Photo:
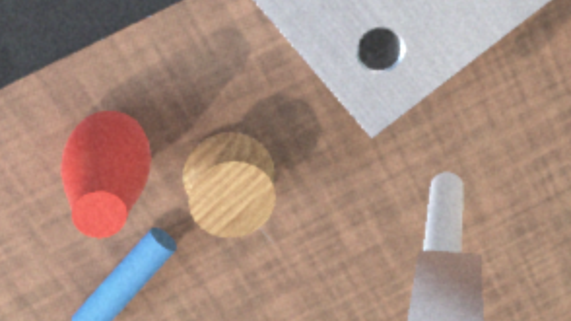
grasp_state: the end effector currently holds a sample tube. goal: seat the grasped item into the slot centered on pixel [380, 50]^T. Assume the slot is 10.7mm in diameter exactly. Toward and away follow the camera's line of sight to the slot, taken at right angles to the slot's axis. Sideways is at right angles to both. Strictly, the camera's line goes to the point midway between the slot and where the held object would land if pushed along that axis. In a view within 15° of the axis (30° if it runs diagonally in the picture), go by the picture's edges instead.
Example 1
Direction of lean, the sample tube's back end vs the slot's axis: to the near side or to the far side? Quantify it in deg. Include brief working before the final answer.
Leading end at [447, 185]
30 mm back along its center line: [442, 246]
If it were straight, that would be at [484, 248]
The difference has a component of 19.7 px to the near side
At about 3.8 px/mm, that's 19.7 / 3.8 = 5.2 mm
Its back end leans asin(5.2 / 30) = 10° that way, so its leading end points to the far side
Answer: Near side, 10°
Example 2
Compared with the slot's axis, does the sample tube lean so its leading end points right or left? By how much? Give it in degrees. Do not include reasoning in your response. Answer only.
Right, 14°
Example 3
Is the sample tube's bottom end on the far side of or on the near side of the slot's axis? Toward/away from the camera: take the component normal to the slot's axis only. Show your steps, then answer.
Leading end at [447, 185], slot at [380, 50]
Gap along the axis ≈ 7.9 mm
Pushed straight in, it lands at [438, 171]
Its miss has a component of 133.6 px to the far side
Scale that way ≈ 3.62 px/mm
Offset = 133.6 / 3.62 = 36.9 mm
Answer: Far side
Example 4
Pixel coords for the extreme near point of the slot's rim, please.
[369, 32]
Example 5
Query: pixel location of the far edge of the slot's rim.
[391, 67]
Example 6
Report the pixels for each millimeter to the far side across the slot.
3.9
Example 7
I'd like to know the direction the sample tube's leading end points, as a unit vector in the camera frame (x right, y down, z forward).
[0.07, -0.34, 0.94]
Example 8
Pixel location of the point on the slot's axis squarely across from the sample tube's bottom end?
[387, 61]
